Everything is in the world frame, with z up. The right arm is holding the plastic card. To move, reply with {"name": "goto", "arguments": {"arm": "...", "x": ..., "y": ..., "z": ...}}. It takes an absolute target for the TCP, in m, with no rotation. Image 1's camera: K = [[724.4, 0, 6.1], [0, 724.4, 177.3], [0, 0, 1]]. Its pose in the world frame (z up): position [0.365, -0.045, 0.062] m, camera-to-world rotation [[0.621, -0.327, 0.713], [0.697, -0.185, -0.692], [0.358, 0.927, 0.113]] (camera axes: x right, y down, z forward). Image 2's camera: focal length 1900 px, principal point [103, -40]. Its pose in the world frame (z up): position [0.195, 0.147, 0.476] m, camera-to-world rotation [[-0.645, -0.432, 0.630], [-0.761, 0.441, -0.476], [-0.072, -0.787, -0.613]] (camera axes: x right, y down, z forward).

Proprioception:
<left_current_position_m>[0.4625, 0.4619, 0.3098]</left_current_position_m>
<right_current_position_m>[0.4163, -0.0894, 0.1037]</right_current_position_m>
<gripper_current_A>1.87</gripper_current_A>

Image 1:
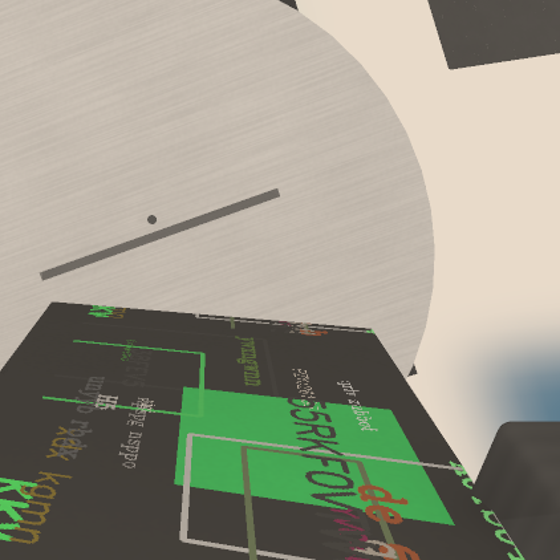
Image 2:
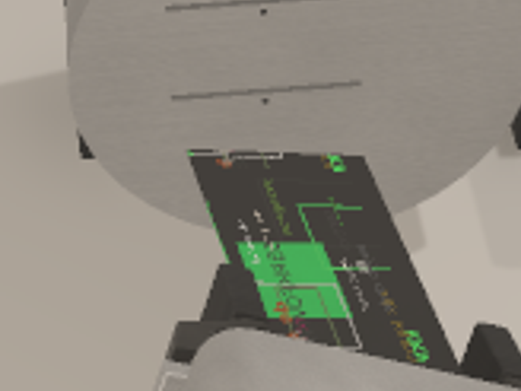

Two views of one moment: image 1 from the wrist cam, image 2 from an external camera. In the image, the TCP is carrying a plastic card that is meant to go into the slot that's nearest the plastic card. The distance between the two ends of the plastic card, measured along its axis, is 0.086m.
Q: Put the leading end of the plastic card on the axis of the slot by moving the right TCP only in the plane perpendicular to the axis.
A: {"name": "goto", "arguments": {"arm": "right", "x": 0.4161, "y": -0.0897, "z": 0.0962}}
